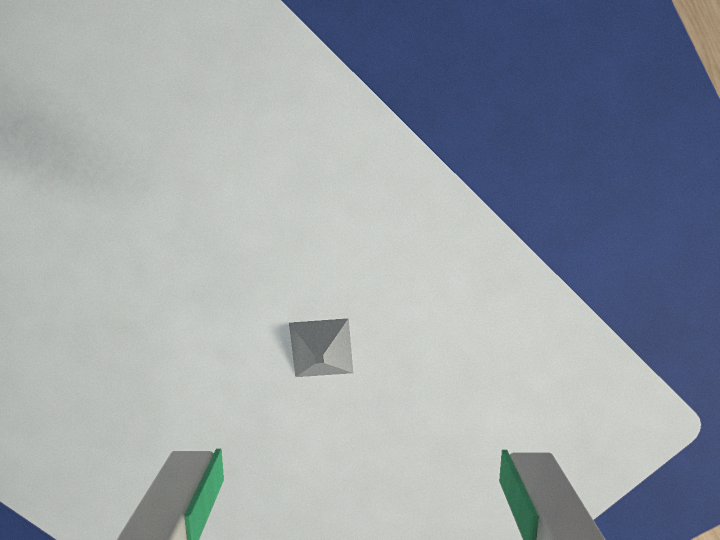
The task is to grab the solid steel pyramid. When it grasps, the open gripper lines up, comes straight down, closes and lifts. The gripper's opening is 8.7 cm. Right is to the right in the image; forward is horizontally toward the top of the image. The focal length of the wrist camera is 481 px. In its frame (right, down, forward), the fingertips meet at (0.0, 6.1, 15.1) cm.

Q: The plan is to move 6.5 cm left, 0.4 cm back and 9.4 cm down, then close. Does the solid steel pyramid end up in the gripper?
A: No
